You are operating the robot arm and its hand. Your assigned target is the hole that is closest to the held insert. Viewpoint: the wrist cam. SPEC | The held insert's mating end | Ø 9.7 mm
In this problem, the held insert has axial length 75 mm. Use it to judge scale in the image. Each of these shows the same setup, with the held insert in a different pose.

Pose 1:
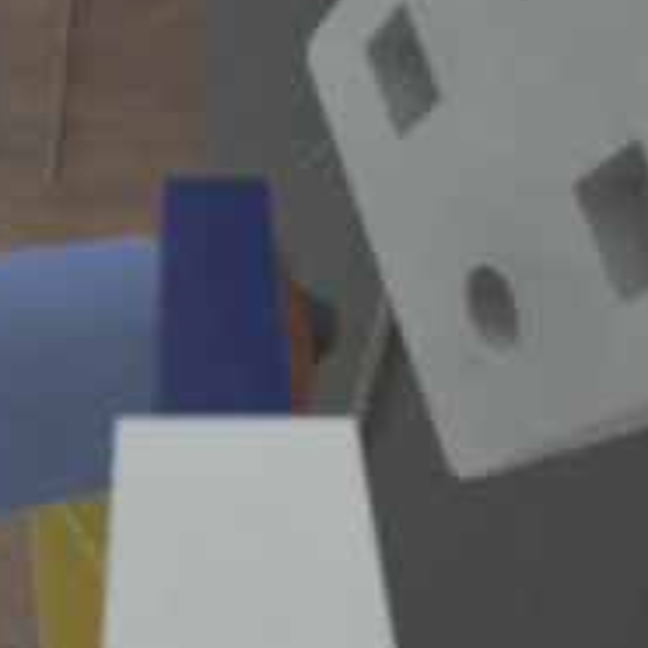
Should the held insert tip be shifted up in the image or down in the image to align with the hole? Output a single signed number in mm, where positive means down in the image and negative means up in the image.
2.8
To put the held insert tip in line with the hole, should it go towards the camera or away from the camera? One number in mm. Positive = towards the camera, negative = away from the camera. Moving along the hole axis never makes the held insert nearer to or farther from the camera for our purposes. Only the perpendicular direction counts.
-3.9
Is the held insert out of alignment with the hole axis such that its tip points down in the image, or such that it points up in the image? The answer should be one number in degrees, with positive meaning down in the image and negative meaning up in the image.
3
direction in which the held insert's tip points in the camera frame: [0.91, -0.08, 0.40]

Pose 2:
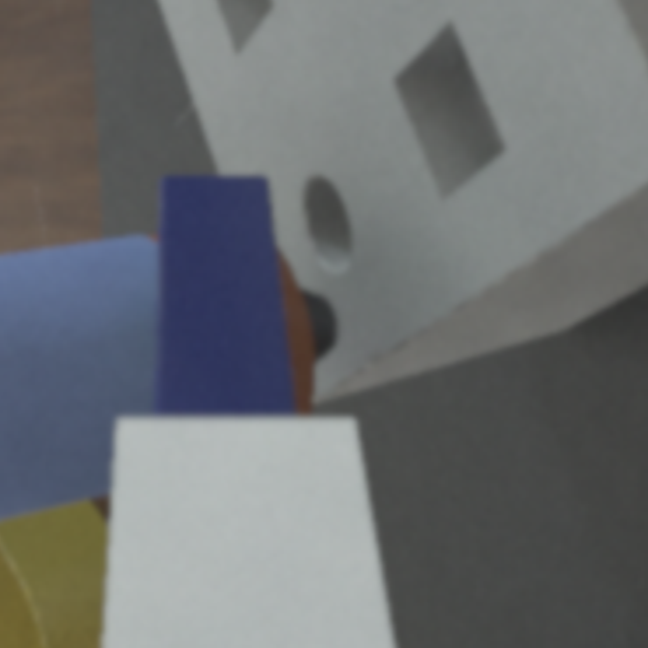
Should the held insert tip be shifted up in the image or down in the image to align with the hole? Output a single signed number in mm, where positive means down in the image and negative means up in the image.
-9.6
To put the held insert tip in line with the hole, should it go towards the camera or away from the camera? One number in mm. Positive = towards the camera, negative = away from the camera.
-1.4
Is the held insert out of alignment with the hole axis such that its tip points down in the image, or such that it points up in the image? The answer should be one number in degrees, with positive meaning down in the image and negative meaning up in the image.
4
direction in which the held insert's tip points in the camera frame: [0.91, -0.09, 0.41]

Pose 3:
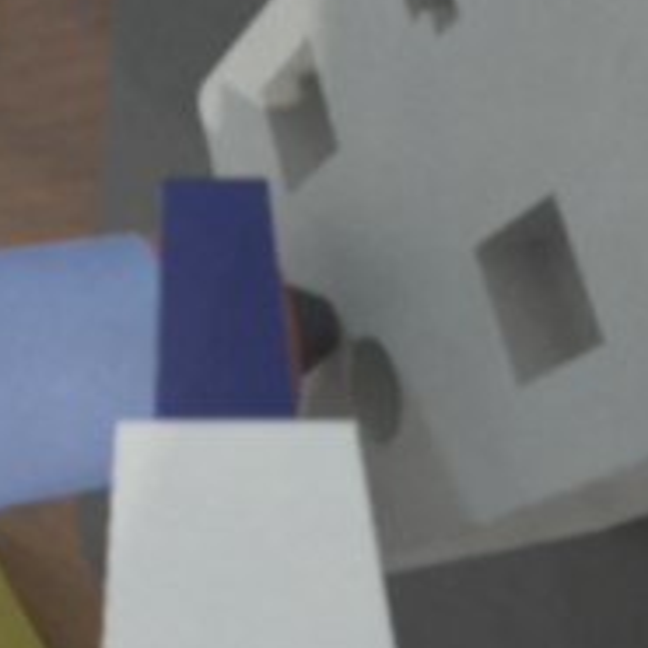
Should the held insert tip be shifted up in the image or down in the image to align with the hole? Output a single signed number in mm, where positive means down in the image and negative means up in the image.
6.8
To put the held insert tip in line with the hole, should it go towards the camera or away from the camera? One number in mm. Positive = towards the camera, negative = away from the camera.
5.7
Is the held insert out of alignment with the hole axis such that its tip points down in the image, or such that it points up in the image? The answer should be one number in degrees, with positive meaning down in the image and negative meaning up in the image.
-1
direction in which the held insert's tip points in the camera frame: [0.95, -0.09, 0.29]

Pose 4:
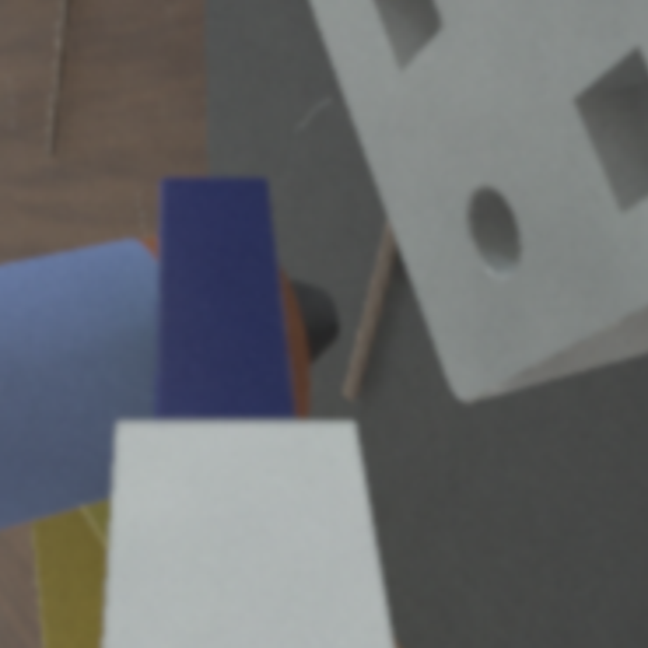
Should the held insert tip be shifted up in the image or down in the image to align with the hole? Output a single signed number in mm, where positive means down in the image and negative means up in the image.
-4.3
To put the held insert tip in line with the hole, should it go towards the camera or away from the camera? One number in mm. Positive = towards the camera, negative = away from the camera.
-5.4
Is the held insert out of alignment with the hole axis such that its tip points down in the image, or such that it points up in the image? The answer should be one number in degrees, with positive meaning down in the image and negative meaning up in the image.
0
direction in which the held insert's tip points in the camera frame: [0.92, -0.15, 0.35]

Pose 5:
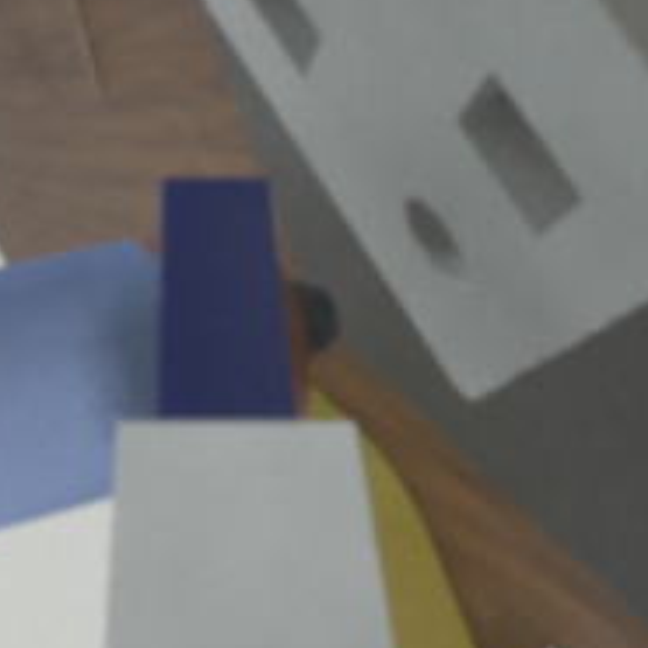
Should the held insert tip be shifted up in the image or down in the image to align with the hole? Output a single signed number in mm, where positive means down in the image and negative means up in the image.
-0.5
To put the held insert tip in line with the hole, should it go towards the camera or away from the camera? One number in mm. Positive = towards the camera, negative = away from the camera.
4.0
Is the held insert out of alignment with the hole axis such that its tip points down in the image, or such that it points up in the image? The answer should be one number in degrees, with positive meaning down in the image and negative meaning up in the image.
16
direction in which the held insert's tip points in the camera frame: [0.92, -0.16, 0.35]

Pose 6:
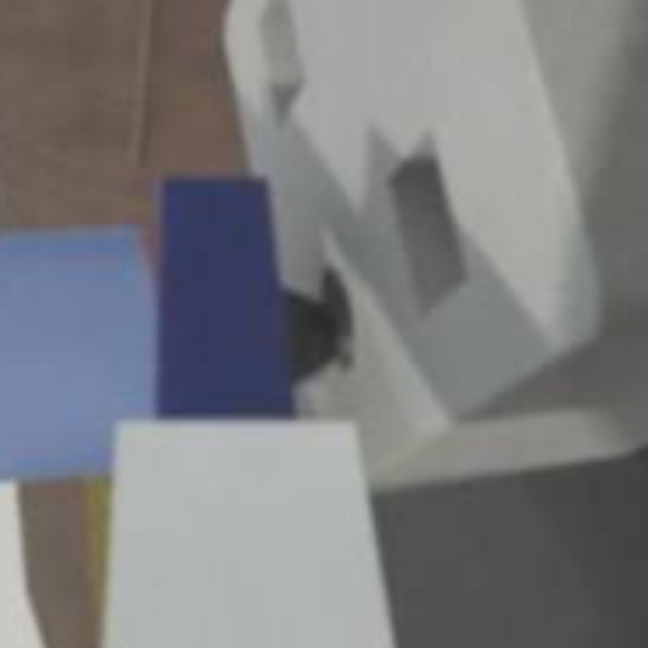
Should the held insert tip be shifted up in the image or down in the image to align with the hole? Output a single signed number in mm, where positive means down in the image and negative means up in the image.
-1.4
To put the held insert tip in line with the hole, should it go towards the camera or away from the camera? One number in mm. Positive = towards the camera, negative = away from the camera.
2.1
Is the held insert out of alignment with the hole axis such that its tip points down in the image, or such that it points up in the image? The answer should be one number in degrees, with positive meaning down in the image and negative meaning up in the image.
3
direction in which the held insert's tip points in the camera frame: [0.99, -0.04, 0.17]

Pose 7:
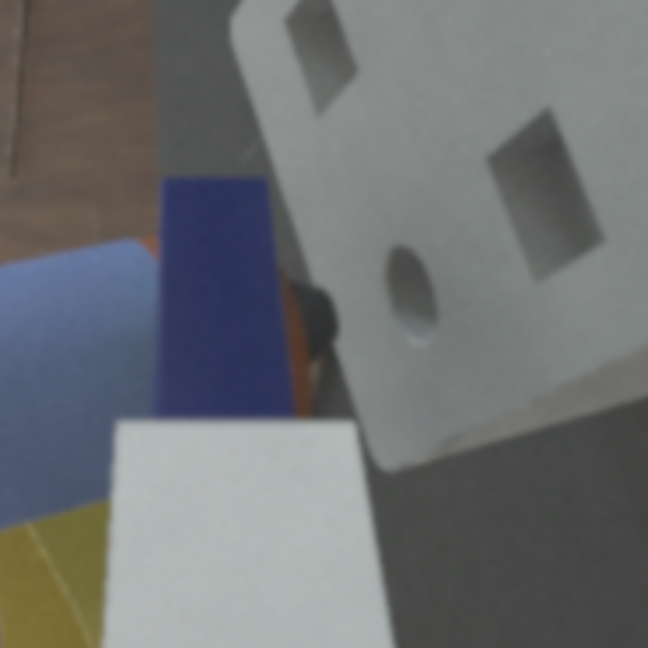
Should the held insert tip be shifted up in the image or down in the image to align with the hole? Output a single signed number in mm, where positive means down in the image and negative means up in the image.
0.0
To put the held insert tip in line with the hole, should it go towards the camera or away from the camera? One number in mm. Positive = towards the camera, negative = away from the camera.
0.0
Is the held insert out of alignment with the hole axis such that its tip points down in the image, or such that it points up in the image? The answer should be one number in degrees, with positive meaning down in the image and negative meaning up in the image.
0
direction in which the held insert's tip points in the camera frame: [0.92, -0.16, 0.35]
